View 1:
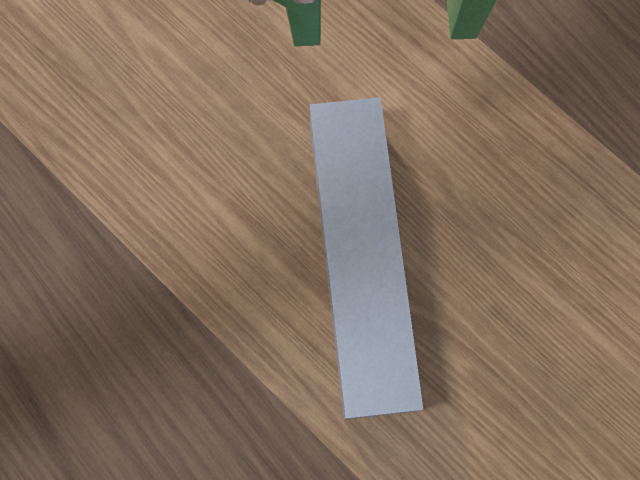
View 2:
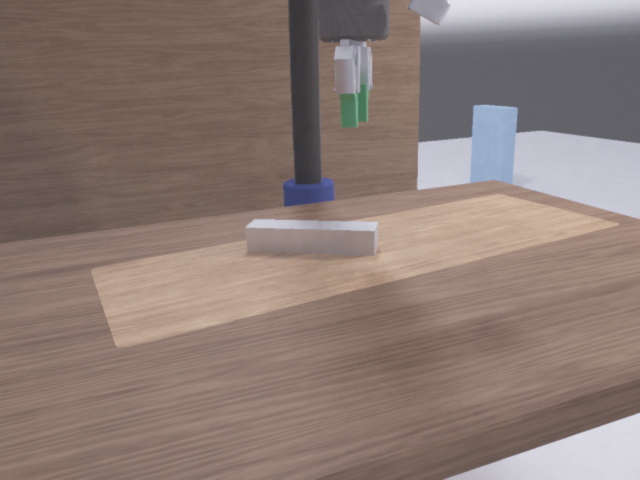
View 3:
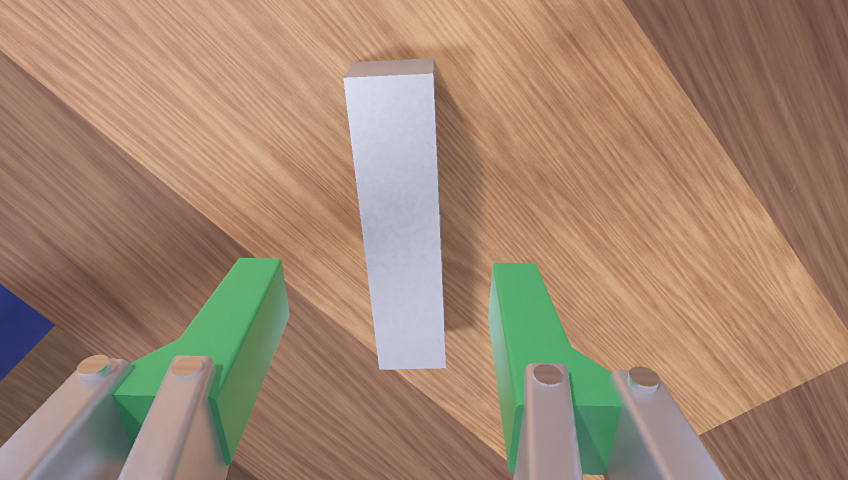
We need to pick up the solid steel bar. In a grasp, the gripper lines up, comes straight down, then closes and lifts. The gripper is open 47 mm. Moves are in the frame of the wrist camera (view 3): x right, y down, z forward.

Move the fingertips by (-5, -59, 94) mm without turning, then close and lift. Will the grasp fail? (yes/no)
yes

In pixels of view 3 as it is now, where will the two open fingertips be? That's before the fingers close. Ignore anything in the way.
(333, 122) and (450, 124)
